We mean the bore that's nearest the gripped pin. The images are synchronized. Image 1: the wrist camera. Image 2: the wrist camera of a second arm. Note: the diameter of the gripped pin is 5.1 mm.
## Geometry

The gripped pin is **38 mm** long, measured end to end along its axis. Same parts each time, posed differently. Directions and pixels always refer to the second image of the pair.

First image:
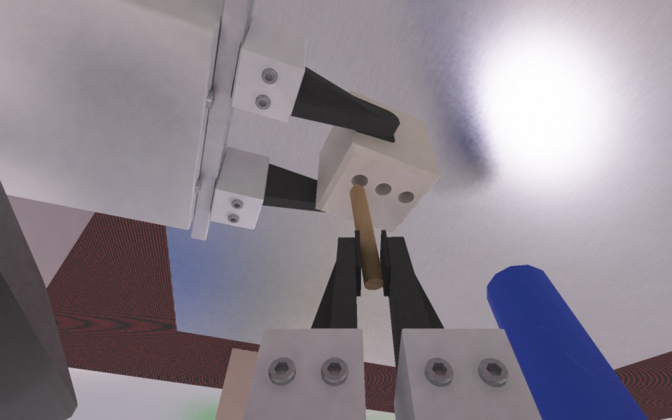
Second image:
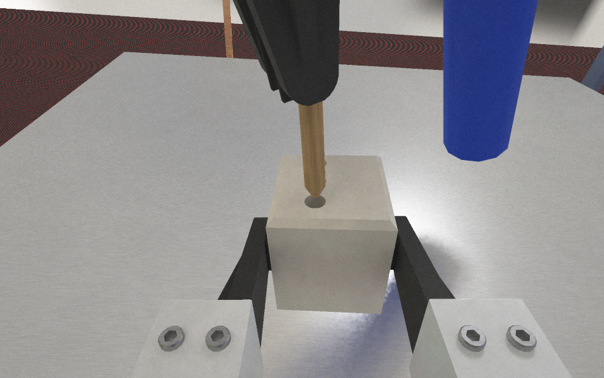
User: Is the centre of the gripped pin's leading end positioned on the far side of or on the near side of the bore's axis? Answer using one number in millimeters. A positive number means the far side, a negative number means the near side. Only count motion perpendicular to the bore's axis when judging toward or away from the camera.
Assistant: -1

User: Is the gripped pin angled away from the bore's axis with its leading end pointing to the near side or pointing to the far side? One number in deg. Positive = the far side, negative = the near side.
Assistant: -5

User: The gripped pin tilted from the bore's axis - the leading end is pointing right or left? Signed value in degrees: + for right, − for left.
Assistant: 2

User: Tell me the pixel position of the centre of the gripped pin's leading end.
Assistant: [315, 195]

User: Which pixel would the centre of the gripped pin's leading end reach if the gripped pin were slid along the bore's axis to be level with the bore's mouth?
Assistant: [315, 204]

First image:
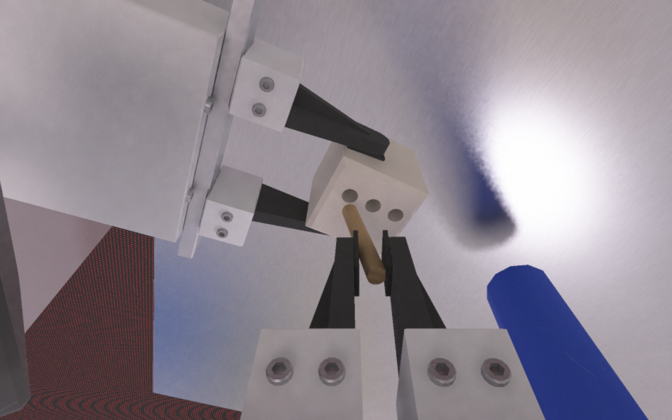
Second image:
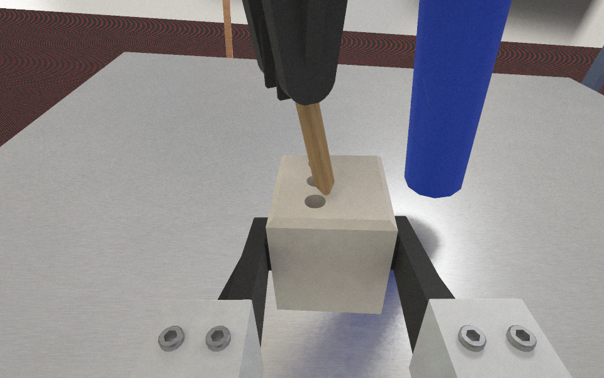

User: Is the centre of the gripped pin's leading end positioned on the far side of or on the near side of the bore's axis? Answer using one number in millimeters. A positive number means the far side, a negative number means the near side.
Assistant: 1

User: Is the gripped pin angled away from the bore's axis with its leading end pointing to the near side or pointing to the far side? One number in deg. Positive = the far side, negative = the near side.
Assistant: -7

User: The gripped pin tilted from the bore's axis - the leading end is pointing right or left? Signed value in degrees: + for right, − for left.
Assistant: 11

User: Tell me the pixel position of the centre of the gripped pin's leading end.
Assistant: [326, 193]

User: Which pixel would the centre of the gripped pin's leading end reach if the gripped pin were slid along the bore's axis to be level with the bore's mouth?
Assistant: [326, 199]

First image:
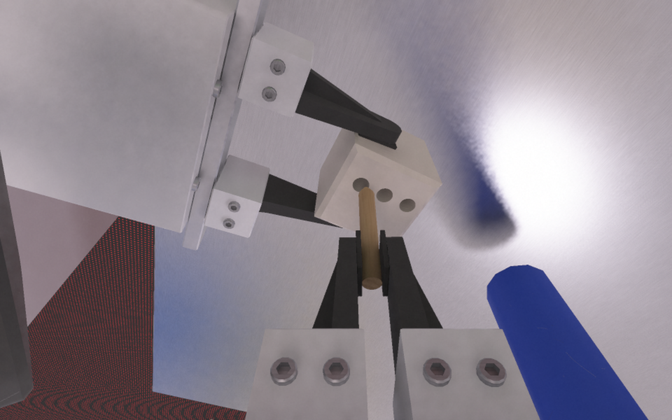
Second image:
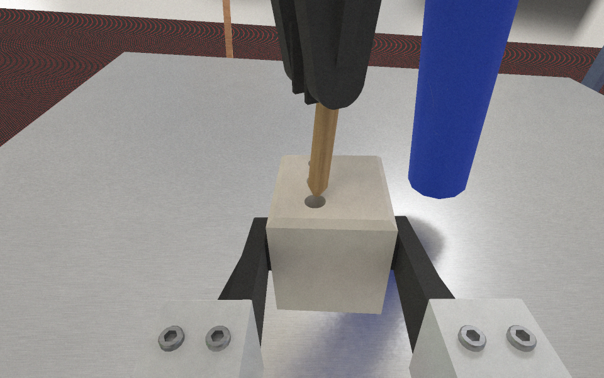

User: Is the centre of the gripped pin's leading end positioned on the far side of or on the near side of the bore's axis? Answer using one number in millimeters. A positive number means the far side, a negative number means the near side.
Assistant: 2

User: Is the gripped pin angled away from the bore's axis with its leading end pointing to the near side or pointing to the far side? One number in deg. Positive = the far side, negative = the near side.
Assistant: -3

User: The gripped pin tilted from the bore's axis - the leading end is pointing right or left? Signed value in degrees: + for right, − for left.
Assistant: -6

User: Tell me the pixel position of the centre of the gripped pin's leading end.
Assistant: [316, 194]

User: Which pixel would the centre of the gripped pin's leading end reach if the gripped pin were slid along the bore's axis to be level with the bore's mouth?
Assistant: [316, 196]

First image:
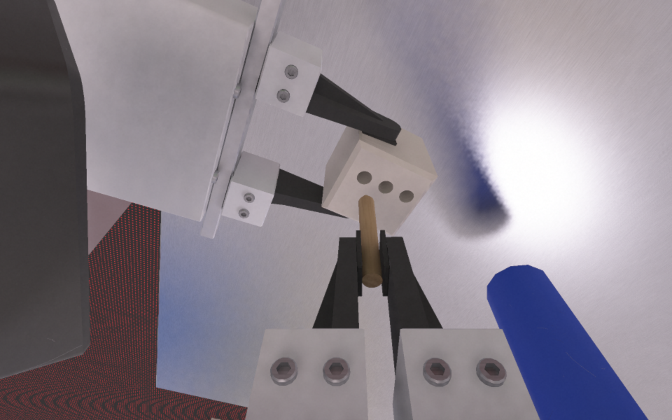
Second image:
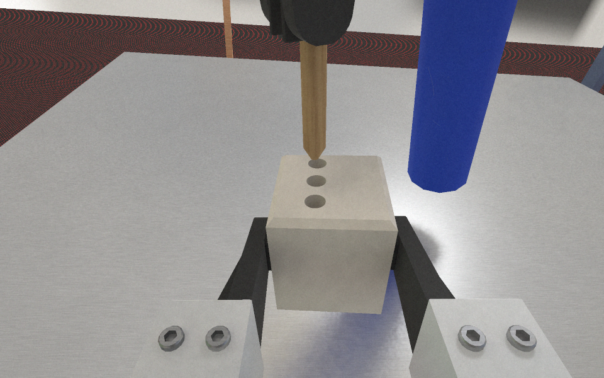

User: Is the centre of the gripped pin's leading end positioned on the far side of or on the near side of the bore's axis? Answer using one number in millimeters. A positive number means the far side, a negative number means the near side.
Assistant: 0

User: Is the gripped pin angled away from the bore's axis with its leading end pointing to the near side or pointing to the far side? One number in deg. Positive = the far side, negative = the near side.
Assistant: 0

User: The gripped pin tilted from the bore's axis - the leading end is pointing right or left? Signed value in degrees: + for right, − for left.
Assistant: 0

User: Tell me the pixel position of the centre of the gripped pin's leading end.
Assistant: [314, 158]

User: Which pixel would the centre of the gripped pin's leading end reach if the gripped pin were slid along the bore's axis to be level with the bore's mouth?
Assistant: [315, 201]
